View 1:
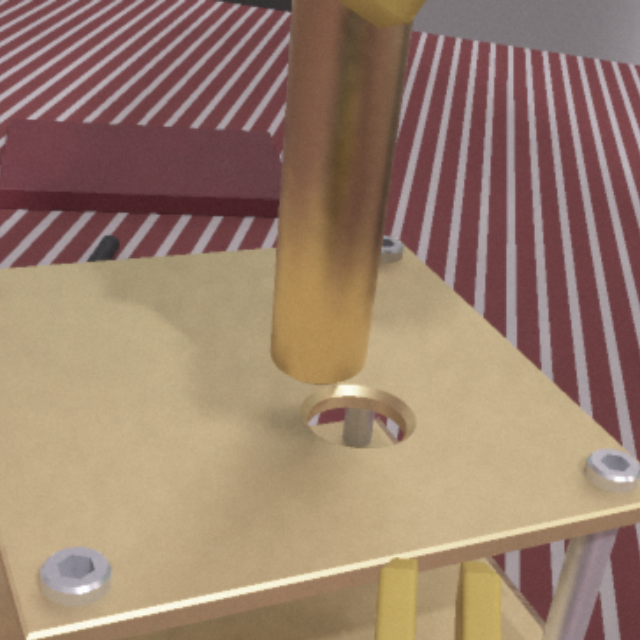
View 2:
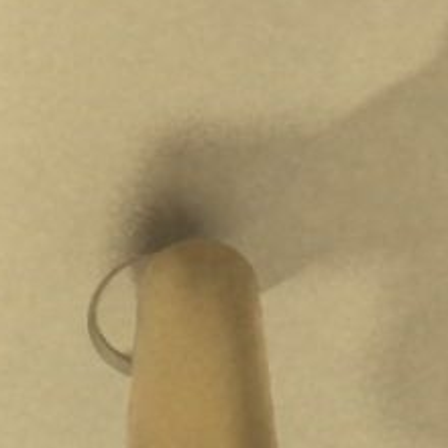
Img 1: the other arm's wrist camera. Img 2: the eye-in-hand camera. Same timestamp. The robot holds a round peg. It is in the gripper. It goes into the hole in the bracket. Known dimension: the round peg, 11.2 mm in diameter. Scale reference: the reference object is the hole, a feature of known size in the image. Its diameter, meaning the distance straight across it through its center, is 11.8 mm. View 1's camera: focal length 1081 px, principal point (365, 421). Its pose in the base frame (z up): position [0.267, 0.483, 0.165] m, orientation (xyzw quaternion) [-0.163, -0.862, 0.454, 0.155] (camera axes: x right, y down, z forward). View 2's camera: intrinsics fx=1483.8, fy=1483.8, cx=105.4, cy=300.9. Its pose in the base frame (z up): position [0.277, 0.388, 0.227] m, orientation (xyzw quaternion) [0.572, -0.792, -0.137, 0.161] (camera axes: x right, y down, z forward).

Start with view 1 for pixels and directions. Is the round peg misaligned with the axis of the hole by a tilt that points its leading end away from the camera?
yes
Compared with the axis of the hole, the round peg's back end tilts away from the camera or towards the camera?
towards
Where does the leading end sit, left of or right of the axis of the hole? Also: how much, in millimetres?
left, 6 mm
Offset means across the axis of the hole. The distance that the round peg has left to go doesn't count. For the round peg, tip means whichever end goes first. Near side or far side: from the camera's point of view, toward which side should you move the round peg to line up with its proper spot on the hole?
Near side
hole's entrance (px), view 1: (358, 415)
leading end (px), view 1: (318, 358)
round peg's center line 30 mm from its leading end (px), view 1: (342, 119)
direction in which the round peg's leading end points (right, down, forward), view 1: [-0.11, 0.74, 0.66]
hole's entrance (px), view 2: (157, 317)
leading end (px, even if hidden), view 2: (199, 292)
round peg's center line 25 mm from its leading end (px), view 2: (200, 411)
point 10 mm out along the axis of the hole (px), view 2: (171, 362)
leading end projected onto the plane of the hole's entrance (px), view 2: (189, 268)
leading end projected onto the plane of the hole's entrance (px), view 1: (313, 400)
